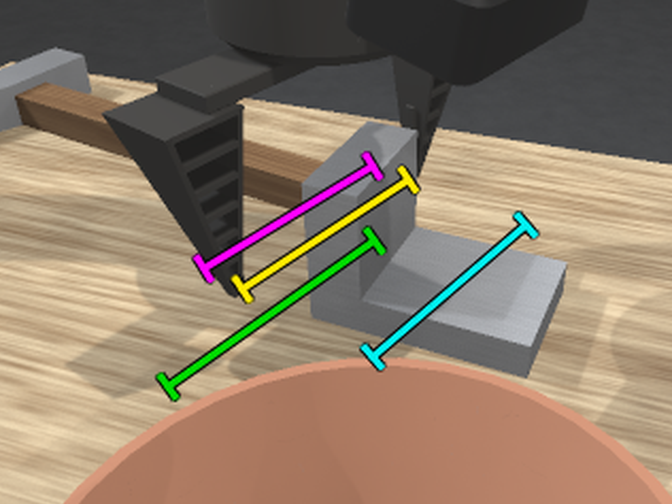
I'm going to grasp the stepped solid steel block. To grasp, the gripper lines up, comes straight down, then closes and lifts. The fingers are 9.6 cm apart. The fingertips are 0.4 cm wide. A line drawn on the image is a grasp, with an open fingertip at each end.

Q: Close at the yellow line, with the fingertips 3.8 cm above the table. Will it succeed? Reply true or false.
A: false
